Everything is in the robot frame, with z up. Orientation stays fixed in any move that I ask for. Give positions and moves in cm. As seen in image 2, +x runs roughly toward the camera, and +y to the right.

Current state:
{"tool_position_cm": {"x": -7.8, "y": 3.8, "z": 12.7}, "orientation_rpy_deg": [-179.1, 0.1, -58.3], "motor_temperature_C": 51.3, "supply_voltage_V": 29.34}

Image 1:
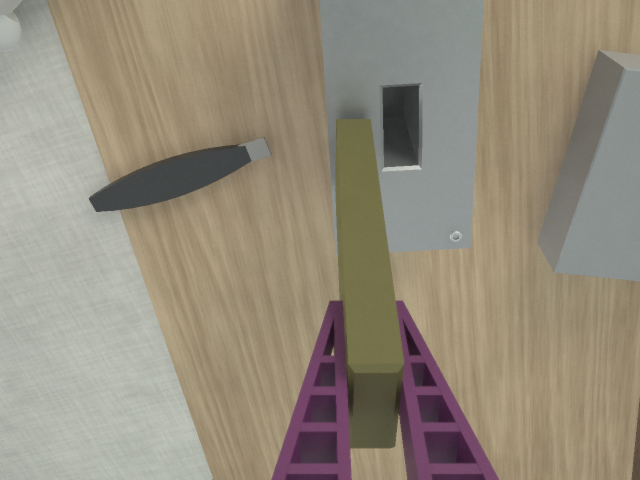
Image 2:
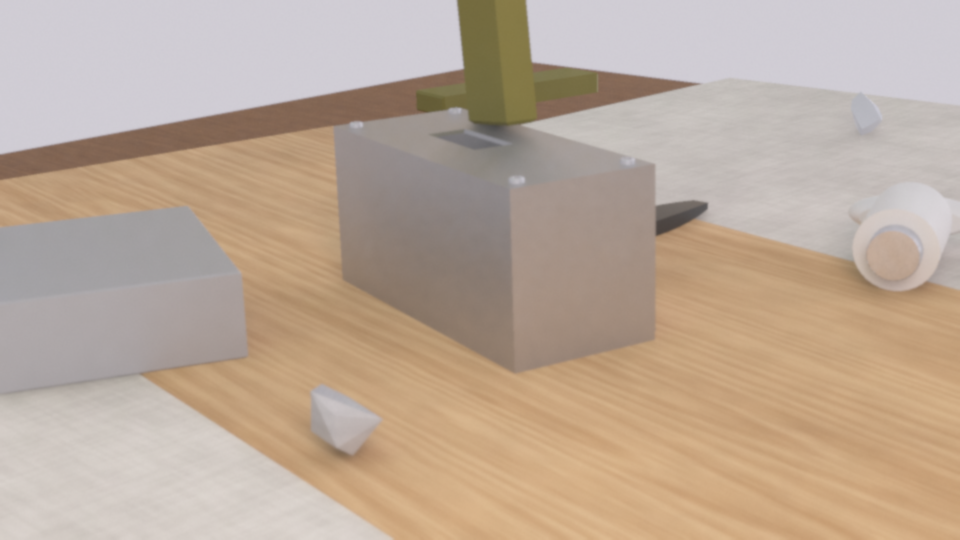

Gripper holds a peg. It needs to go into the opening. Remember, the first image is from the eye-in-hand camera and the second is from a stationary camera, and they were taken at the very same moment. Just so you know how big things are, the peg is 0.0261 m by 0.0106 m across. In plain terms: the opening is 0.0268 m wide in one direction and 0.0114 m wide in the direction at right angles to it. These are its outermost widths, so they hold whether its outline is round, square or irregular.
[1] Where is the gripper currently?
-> {"x": -7.8, "y": 3.8, "z": 12.7}
